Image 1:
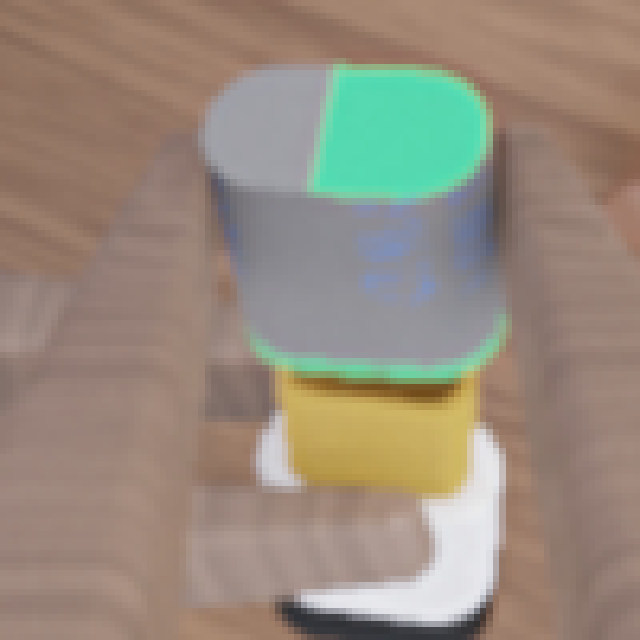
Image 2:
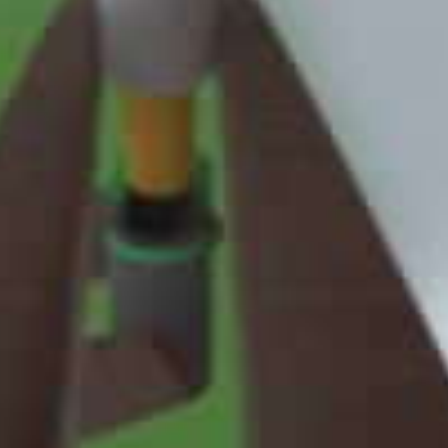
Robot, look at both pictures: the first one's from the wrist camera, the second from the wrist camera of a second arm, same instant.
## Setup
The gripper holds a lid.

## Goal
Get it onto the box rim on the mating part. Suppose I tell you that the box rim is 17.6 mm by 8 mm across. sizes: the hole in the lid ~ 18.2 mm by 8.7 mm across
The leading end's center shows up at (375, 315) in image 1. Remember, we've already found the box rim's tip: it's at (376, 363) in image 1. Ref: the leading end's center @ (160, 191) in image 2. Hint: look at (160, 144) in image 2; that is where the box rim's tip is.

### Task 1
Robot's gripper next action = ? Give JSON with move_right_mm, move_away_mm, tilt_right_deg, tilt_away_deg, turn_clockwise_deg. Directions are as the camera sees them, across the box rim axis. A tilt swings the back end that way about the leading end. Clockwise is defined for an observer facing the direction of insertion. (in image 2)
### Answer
{"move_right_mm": 0.0, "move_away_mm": 0.0, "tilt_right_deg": 0, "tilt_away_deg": 5, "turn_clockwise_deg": 0}
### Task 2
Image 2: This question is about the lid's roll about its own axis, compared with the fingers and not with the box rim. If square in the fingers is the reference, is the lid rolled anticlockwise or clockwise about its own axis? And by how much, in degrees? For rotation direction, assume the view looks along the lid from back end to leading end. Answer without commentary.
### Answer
10 degrees clockwise
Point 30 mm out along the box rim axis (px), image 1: (372, 148)
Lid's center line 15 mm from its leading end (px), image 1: (356, 205)
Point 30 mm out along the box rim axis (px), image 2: (162, 322)
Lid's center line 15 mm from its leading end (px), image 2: (162, 288)
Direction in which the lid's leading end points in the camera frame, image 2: [-0.01, -0.88, -0.47]
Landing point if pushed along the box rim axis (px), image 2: (160, 144)
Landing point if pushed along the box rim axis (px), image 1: (376, 363)
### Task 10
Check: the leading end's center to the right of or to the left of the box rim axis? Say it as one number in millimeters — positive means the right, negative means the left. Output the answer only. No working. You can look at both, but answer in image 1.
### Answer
-0.1
